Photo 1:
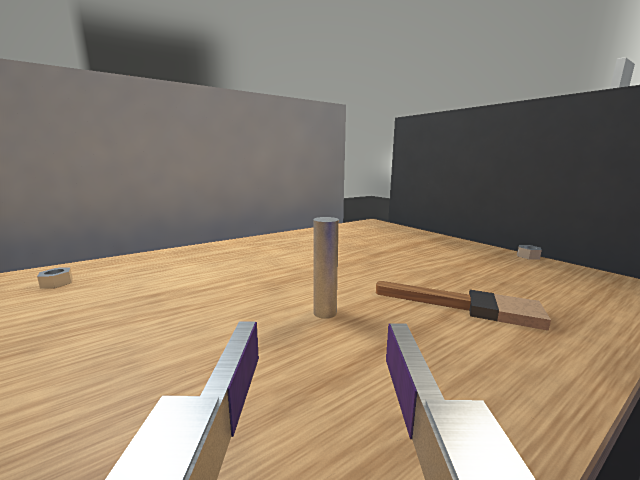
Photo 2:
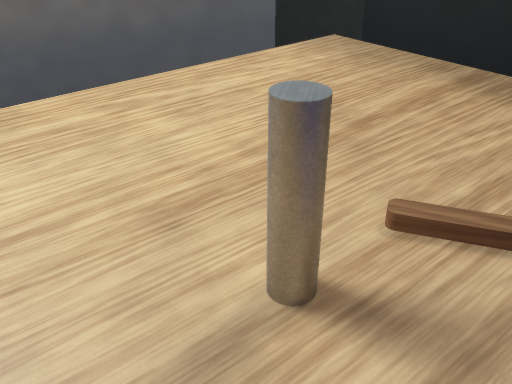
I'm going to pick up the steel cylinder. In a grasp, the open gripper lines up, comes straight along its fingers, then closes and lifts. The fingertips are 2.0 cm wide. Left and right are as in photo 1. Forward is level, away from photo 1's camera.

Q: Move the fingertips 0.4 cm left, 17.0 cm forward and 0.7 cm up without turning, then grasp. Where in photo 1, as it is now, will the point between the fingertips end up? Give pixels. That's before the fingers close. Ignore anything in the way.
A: (317, 236)

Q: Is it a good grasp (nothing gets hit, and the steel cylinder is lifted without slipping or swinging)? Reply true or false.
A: false
